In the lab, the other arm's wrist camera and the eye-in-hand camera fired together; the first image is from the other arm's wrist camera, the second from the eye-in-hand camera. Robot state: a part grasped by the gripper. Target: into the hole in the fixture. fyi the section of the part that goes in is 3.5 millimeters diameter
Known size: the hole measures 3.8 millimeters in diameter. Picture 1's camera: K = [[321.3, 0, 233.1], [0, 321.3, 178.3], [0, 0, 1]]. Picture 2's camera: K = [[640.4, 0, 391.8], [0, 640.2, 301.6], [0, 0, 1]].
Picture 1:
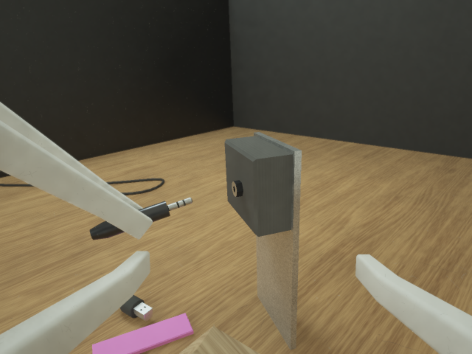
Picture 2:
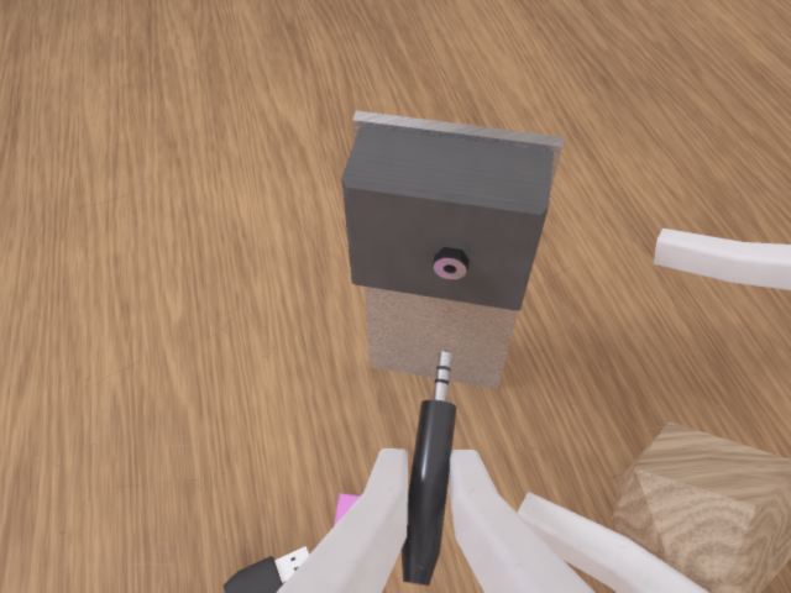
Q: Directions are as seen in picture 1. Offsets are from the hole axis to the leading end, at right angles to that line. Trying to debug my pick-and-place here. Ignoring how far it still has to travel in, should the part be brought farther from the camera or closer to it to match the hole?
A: Farther
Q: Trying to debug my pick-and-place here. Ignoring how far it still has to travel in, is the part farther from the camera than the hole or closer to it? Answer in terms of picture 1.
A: Closer
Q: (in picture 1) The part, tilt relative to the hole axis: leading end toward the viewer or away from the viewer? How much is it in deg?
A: toward, 1 degree
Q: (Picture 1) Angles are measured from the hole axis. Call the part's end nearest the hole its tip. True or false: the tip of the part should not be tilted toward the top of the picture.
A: True
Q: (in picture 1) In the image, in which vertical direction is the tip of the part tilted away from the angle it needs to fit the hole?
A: Up
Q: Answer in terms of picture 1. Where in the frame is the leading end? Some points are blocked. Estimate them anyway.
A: (191, 200)
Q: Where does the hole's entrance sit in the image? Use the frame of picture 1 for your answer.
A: (234, 189)
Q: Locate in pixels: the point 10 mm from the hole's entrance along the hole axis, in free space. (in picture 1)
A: (217, 191)
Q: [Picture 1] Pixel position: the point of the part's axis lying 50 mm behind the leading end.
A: (100, 231)
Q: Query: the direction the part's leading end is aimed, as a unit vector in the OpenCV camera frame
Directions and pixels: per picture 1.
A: [0.91, -0.31, 0.27]
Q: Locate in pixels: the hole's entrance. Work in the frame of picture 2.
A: (449, 269)
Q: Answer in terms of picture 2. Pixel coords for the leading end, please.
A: (445, 352)
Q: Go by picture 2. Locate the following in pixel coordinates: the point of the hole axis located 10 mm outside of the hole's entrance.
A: (444, 297)
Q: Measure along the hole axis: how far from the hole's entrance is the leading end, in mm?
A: 25.9 mm
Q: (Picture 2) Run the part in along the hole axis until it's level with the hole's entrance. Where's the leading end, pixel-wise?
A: (460, 273)
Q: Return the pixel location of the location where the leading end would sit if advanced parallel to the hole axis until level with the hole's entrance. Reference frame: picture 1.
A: (236, 192)
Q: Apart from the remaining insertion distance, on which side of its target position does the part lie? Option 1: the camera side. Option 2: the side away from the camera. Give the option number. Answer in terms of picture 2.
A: 2
